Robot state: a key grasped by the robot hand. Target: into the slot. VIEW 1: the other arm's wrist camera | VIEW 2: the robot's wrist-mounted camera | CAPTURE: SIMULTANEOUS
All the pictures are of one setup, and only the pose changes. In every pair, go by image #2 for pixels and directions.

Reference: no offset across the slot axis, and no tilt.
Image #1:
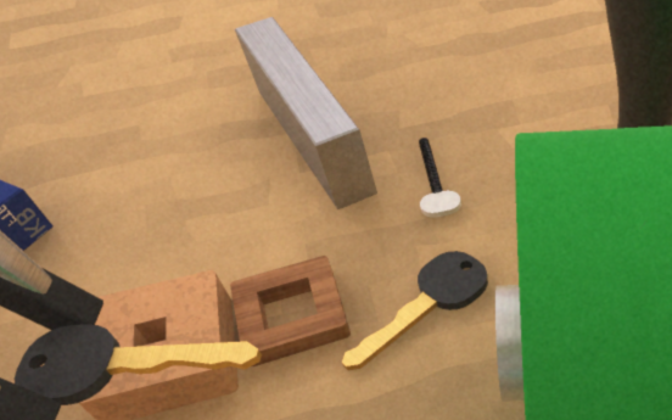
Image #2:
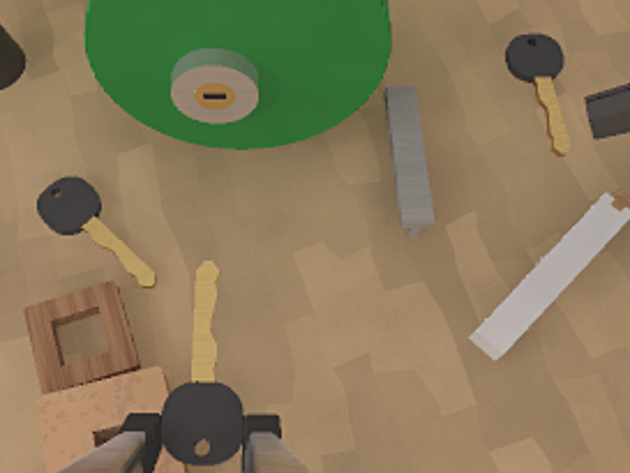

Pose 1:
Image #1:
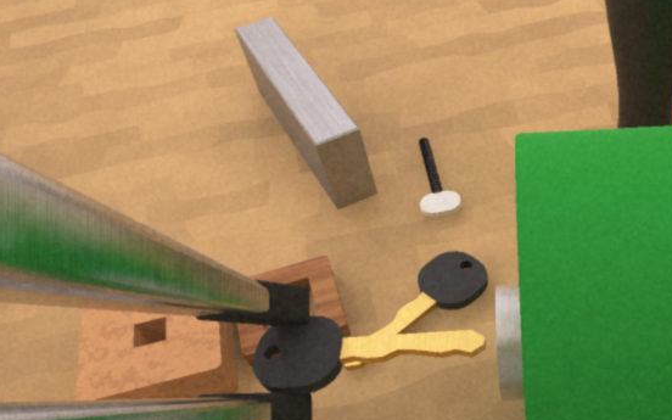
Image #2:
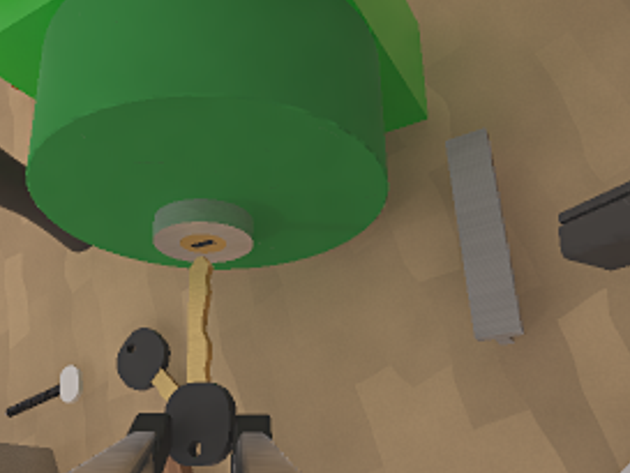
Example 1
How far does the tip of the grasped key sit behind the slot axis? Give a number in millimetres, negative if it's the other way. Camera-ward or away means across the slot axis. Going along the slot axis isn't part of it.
1.2
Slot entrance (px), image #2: [203, 243]

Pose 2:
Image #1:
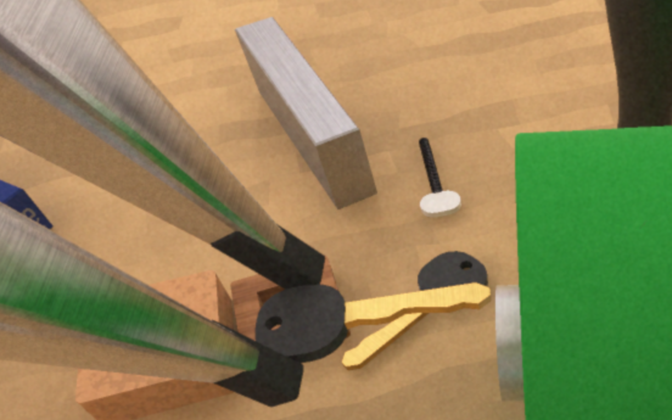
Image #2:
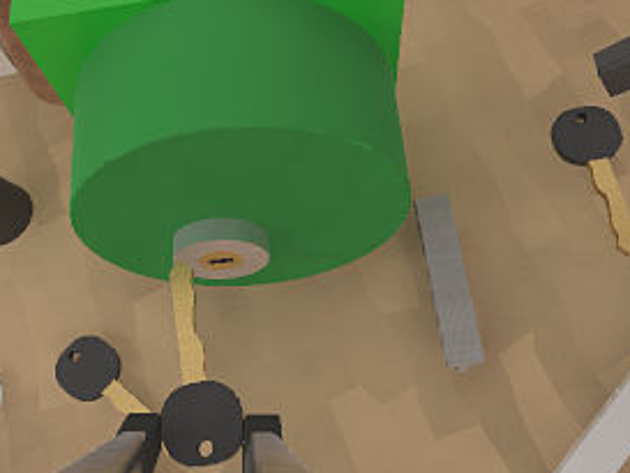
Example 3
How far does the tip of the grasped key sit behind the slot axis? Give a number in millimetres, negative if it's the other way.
-3.6
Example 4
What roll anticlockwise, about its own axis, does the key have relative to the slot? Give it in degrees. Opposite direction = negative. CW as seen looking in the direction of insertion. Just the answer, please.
0.5
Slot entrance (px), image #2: [221, 260]

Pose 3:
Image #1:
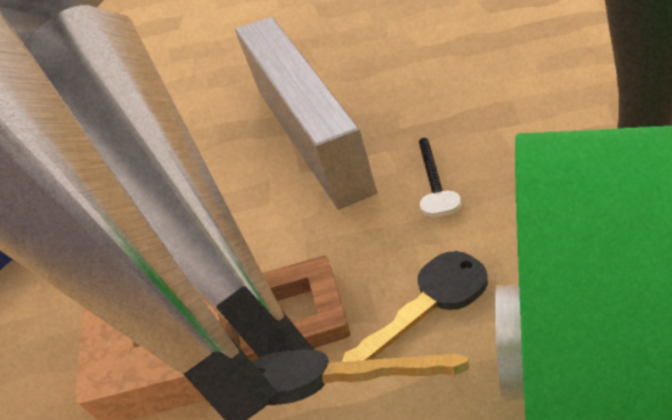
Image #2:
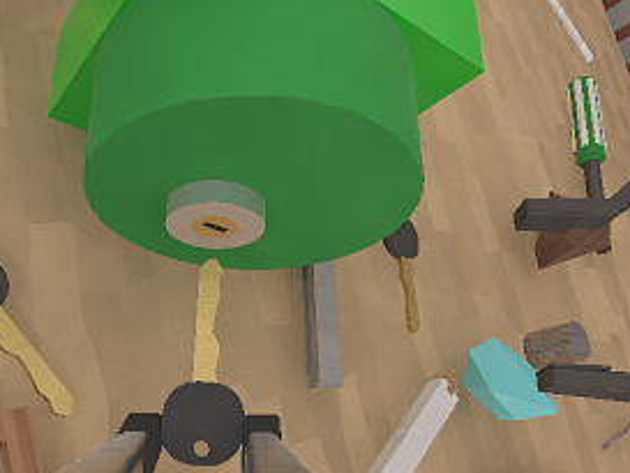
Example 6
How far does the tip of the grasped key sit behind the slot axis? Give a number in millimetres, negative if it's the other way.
4.8
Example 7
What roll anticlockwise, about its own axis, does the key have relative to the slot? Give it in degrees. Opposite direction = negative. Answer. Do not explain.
26.6
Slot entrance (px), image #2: [215, 227]

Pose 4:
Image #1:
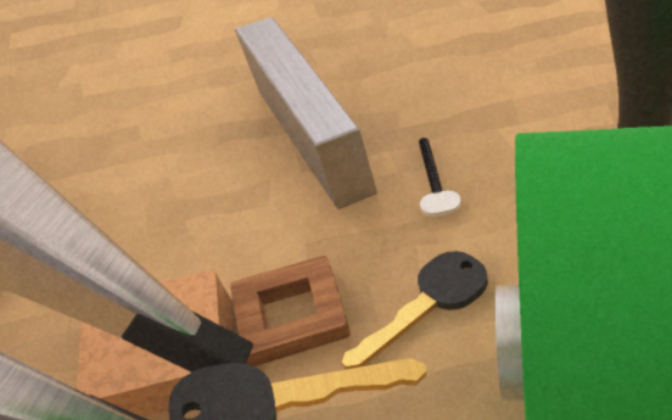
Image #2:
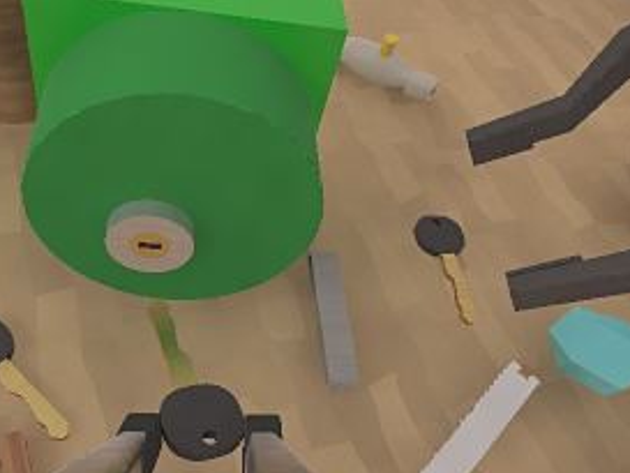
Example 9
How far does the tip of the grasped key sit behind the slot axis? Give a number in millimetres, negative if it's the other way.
4.7
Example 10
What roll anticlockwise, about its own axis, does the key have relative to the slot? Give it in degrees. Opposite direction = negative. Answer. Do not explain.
-1.7
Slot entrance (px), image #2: [149, 245]

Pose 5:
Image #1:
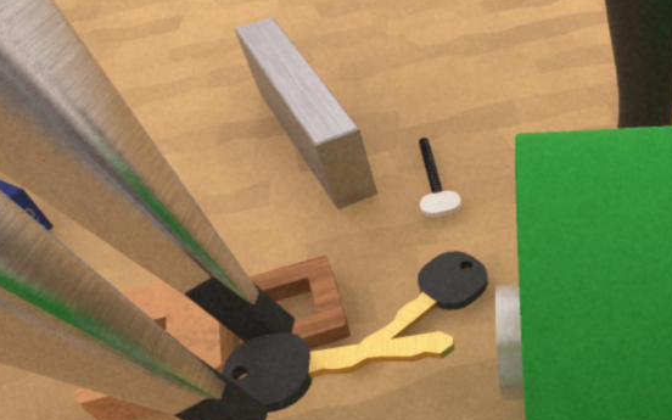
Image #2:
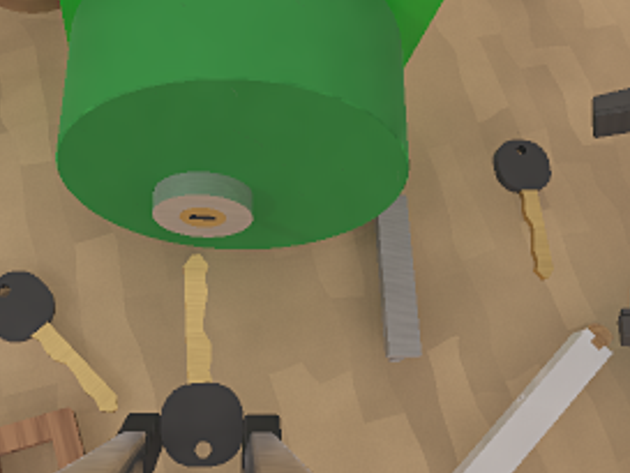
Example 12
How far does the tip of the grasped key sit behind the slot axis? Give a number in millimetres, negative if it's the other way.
0.6
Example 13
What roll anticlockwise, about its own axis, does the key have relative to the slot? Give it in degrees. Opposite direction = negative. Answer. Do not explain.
1.5
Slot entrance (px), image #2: [202, 217]
